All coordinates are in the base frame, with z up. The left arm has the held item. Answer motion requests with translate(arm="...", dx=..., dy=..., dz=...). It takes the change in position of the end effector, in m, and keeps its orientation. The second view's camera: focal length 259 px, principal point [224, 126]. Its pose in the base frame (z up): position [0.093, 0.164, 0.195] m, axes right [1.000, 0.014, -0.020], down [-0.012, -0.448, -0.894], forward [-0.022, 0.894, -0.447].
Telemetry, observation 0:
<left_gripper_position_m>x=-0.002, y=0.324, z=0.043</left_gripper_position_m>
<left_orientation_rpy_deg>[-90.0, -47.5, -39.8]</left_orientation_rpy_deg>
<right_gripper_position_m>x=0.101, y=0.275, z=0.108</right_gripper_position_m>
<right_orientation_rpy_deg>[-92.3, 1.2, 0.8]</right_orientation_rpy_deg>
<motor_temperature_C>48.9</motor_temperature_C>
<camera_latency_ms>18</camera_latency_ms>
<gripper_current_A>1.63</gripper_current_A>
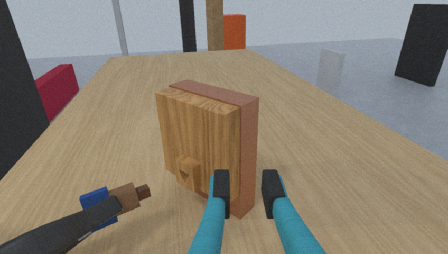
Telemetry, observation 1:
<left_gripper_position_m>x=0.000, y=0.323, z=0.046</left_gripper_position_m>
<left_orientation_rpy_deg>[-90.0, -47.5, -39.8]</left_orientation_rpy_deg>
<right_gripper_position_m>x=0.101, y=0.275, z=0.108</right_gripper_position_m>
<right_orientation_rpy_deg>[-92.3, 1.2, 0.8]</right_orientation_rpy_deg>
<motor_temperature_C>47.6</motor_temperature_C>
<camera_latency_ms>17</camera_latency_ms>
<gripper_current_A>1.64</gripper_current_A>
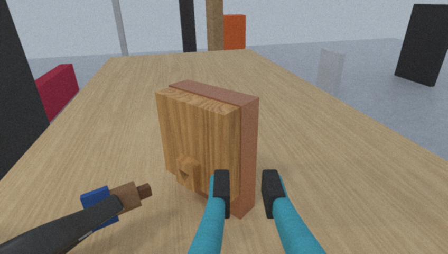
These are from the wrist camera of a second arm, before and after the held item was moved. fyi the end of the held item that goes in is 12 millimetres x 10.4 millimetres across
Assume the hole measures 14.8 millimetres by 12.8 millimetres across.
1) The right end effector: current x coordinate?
0.101
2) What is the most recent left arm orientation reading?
[-90.0, -47.5, -39.8]
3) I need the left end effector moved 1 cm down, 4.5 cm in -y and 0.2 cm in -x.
translate(arm="left", dx=-0.002, dy=-0.045, dz=-0.010)
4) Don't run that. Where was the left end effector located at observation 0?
x=-0.002, y=0.324, z=0.043
